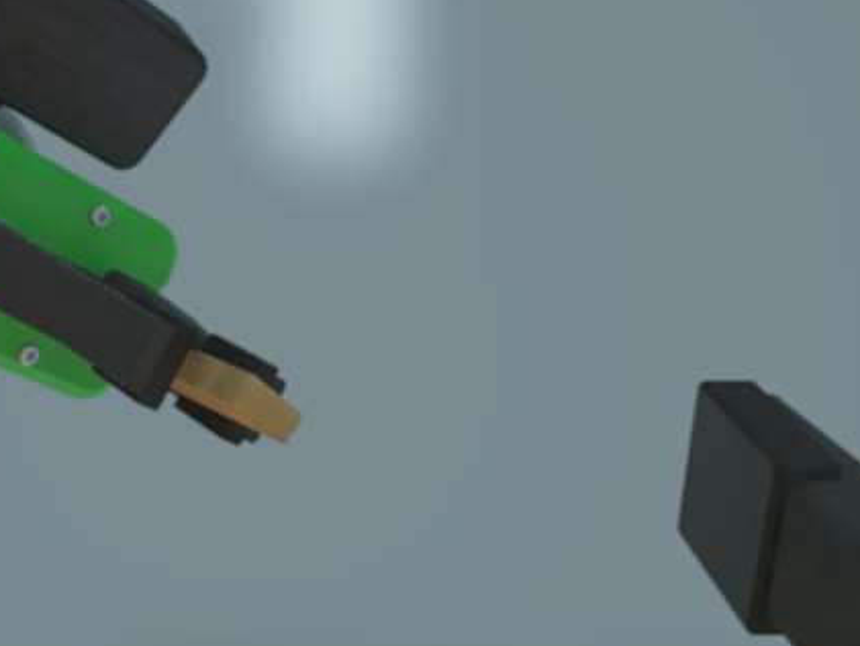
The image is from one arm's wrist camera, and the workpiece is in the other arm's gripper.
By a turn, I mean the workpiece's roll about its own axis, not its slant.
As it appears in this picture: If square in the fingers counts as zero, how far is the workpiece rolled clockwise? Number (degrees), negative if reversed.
11
